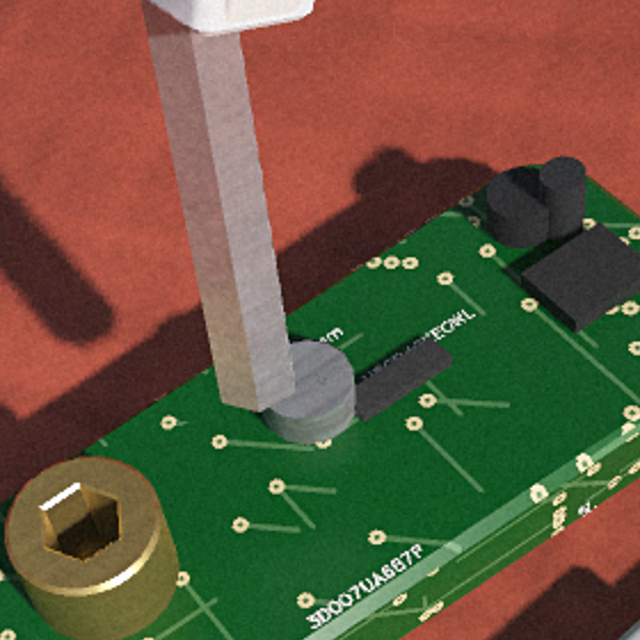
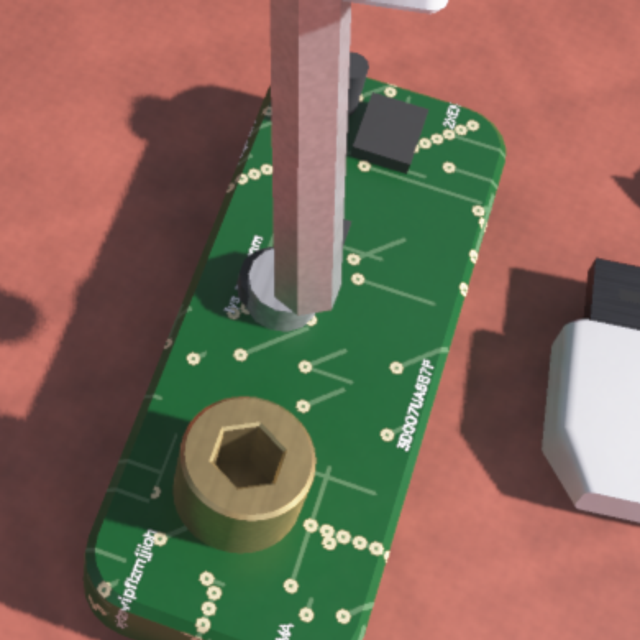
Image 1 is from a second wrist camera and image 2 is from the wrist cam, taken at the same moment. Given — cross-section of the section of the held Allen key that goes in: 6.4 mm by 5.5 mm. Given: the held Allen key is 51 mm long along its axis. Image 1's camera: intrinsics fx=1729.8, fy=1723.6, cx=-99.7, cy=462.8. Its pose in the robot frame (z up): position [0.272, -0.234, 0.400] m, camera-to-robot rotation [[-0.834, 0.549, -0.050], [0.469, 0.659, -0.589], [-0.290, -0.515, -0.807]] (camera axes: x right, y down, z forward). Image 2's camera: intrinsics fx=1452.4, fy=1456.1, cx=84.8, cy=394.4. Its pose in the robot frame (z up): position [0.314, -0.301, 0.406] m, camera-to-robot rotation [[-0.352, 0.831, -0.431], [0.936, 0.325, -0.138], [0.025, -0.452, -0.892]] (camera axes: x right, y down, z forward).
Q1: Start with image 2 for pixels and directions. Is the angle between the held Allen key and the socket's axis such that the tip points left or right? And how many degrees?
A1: Right, 10.9 degrees
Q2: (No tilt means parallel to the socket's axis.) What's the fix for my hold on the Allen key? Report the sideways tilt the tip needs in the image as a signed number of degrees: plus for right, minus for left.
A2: -10.9°
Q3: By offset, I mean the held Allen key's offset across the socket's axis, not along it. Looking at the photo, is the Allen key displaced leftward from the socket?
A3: No
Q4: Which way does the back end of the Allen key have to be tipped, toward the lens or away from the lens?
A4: Toward the lens
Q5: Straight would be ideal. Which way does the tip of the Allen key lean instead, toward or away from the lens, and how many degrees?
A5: Toward the lens, 7.8°
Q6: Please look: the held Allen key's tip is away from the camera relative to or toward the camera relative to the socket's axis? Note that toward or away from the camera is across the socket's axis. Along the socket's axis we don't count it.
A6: Away
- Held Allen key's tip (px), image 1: [257, 387]
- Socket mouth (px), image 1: [80, 521]
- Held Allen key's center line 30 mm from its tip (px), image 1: [197, 54]
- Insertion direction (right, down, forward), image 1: [0.29, 0.51, 0.81]
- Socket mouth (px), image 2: [248, 455]
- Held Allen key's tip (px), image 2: [307, 293]
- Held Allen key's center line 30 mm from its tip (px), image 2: [310, 41]
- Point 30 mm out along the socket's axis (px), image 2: [299, 285]
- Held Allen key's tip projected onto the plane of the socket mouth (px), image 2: [303, 307]
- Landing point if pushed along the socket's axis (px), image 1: [261, 404]
